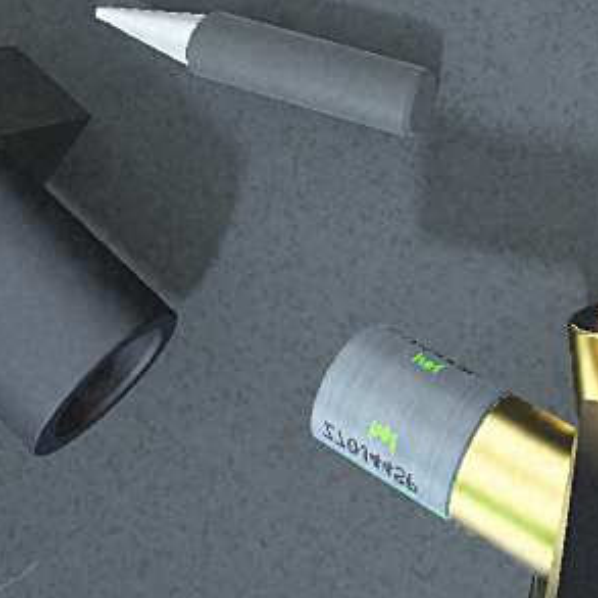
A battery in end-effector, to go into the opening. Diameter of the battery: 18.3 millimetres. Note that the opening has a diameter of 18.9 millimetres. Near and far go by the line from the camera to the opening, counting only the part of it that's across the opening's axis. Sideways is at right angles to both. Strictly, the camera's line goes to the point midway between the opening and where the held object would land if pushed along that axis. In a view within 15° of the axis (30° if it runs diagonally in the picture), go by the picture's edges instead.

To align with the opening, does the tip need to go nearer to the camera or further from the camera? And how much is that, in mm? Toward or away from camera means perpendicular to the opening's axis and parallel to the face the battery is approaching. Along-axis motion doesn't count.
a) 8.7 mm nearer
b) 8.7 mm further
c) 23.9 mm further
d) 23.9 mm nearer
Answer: c
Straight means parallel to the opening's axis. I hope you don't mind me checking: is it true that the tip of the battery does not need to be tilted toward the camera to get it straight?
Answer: No
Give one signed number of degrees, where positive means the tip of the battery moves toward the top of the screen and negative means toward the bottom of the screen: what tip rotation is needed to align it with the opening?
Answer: 8
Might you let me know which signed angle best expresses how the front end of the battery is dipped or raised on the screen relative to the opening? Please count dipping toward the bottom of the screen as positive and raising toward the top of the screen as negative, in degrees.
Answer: +8°
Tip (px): (350, 378)
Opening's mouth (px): (110, 382)
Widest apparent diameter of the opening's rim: 135 px
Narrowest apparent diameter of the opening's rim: 29 px
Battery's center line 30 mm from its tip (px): (506, 470)
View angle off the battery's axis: 64 deg
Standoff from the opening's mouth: 35.1 mm
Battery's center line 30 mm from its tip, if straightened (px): (492, 510)
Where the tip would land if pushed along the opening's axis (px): (198, 238)
